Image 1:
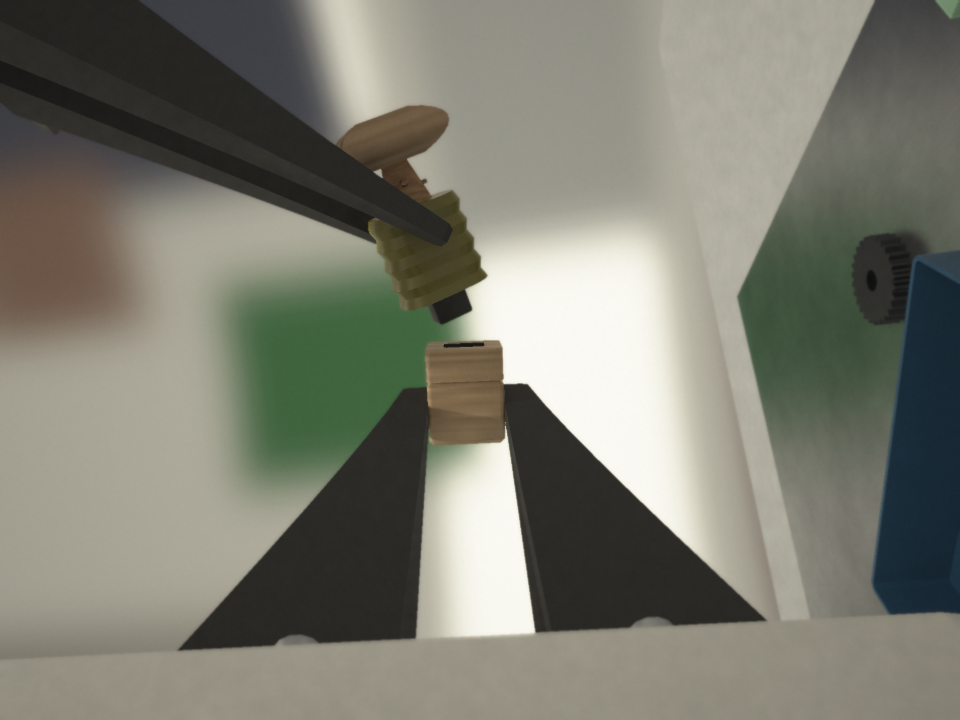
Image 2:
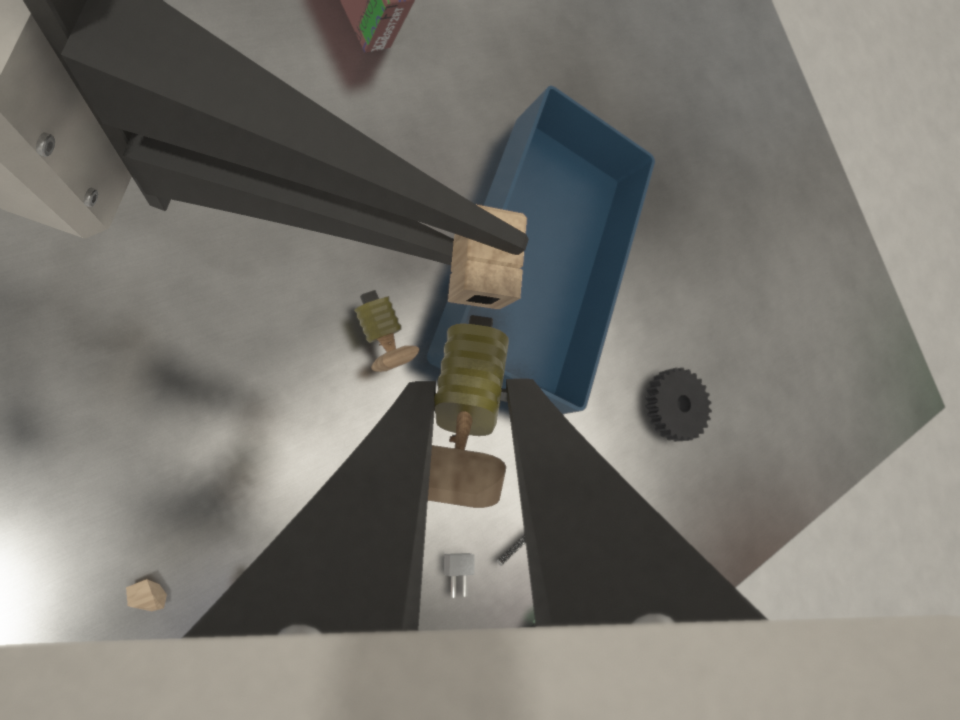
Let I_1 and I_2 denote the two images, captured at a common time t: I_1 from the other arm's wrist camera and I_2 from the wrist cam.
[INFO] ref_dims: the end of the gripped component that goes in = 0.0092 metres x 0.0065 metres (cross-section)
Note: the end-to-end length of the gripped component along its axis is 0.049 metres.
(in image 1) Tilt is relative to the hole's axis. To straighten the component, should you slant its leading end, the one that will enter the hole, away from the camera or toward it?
toward
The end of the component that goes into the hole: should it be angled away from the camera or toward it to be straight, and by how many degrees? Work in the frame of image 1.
Toward the camera, 10°
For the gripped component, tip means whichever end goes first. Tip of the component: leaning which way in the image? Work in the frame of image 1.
Right
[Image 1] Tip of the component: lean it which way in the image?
Left
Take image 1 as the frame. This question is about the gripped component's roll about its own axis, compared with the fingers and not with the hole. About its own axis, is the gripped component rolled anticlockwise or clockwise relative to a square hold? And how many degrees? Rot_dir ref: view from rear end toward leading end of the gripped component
2° clockwise
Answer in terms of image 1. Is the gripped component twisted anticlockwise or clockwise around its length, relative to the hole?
anticlockwise
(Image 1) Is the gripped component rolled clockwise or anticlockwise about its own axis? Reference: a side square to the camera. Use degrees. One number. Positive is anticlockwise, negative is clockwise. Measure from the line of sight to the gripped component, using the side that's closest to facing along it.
14
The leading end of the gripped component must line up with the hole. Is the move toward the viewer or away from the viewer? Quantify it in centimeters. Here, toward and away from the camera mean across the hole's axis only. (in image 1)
0.06 cm away
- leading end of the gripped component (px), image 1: (453, 316)
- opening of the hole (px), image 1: (463, 345)
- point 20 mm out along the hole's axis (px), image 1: (460, 265)
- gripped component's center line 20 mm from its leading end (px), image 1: (424, 241)
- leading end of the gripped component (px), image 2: (481, 324)
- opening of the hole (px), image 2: (483, 299)
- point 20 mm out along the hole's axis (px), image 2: (476, 370)
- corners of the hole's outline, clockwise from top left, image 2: (465, 301), (475, 294), (501, 298), (490, 304)
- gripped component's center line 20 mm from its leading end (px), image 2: (470, 389)
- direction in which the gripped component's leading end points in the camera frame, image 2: [0.15, -0.88, 0.46]
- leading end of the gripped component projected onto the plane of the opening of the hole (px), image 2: (483, 298)
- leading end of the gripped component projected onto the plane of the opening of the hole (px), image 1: (454, 345)
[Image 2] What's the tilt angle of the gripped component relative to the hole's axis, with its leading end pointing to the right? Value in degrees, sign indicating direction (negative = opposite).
4
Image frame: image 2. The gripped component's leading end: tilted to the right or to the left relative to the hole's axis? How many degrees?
4° right
